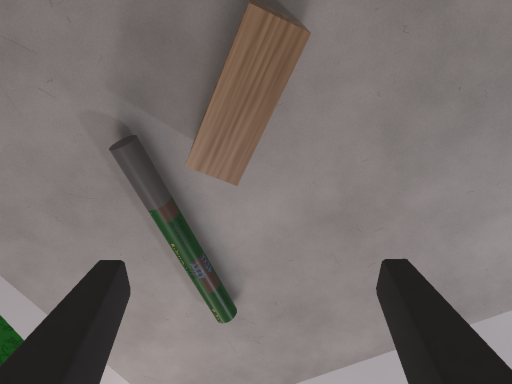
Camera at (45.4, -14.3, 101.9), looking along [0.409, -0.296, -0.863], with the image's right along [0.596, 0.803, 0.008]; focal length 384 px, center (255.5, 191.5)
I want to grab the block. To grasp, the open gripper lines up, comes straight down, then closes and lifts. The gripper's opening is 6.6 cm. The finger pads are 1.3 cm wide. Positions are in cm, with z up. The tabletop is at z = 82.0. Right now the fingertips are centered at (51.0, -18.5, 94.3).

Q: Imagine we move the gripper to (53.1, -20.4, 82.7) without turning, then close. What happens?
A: A finger catches its edge, and pushes it aside.

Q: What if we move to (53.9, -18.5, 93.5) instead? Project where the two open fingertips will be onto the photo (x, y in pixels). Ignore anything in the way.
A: (202, 313) and (414, 312)

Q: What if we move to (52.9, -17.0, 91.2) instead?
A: (224, 226) and (418, 225)

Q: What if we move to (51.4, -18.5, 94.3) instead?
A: (138, 285) and (385, 283)

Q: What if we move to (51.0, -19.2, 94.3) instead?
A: (107, 289) and (352, 288)

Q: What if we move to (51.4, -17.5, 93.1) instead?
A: (173, 240) and (403, 239)

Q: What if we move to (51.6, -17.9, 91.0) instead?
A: (179, 211) and (373, 210)

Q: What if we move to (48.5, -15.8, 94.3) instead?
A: (126, 149) and (433, 148)
